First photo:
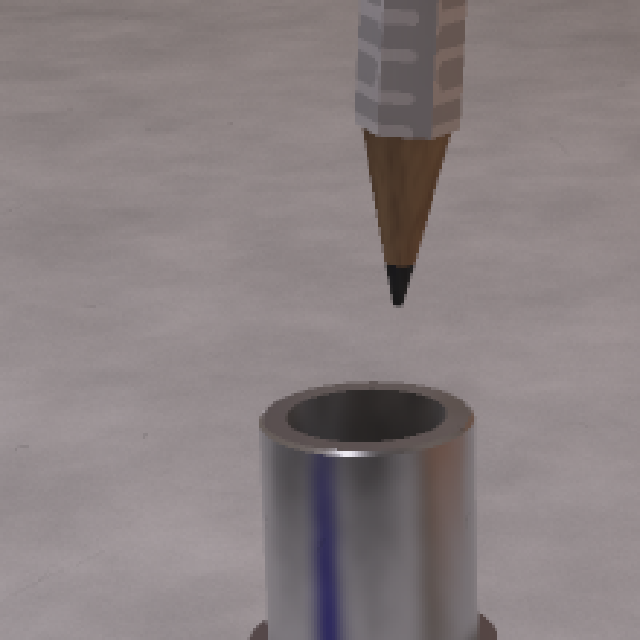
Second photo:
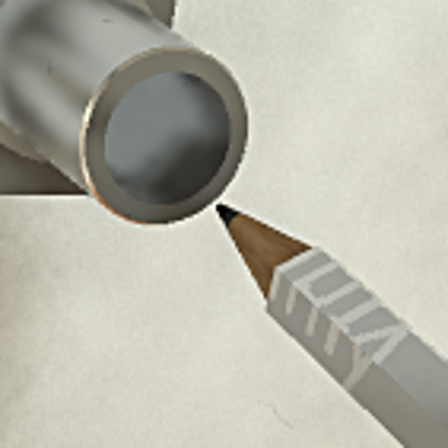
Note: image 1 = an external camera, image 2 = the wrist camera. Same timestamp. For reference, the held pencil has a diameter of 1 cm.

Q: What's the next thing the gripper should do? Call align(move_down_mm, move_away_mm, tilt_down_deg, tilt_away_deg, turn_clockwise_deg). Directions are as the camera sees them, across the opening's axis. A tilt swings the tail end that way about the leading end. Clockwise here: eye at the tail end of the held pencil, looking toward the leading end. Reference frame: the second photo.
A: align(-2.7, -1.9, -4, -1, 0)
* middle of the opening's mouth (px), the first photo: (366, 414)
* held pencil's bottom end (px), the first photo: (397, 305)
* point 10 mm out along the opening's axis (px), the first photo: (364, 317)
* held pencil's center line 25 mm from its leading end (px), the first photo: (410, 51)
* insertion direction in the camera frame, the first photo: [0.02, 0.96, 0.29]
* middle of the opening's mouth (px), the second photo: (169, 140)
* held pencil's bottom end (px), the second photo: (219, 207)
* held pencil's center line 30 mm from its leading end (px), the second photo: (370, 349)
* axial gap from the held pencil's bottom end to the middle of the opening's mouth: 11.1 mm
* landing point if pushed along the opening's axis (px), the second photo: (167, 167)
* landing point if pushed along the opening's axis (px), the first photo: (400, 413)

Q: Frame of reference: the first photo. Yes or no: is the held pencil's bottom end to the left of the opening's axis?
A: no

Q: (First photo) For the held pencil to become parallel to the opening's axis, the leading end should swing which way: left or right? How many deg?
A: right, 4.0°

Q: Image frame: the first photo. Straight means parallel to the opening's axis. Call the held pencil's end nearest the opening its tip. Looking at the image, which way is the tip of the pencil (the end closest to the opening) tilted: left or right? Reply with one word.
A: left
